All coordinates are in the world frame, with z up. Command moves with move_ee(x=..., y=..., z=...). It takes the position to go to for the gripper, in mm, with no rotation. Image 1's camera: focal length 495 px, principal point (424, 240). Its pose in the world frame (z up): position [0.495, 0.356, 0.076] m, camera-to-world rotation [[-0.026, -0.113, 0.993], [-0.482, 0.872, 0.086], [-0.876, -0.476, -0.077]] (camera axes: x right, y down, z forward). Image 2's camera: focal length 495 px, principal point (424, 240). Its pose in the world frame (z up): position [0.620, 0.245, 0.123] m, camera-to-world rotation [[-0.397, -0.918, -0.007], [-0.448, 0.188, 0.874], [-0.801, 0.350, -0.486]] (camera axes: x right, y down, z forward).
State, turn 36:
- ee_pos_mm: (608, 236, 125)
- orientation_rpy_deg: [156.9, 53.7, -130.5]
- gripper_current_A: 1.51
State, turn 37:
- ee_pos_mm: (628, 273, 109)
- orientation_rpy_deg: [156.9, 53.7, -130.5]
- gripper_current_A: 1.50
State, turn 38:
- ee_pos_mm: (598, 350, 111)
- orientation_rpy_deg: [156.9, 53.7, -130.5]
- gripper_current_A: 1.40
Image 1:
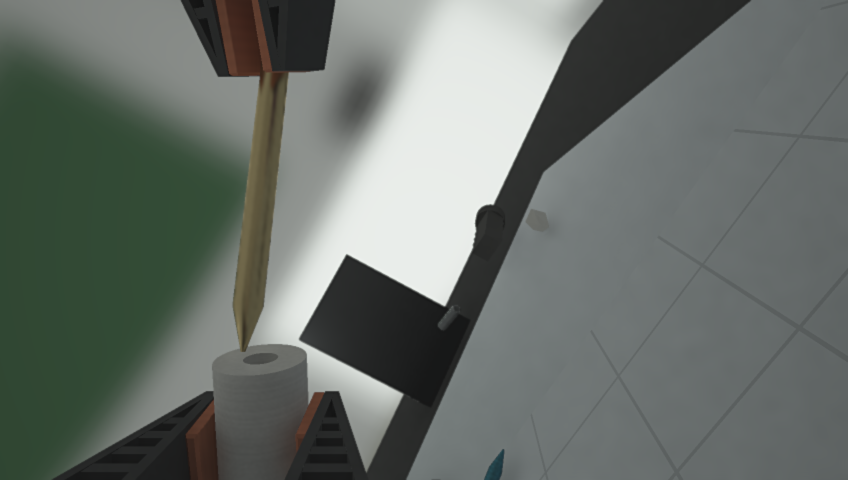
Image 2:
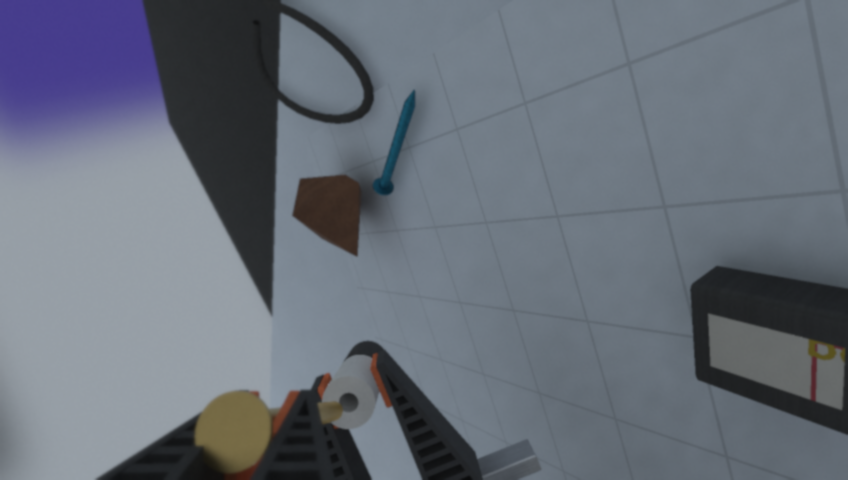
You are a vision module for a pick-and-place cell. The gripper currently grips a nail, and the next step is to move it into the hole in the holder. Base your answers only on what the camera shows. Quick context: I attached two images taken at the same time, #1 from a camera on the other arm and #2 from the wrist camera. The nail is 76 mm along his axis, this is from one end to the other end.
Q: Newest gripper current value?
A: 1.40 A

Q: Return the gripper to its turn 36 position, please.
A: move_ee(x=608, y=236, z=125)
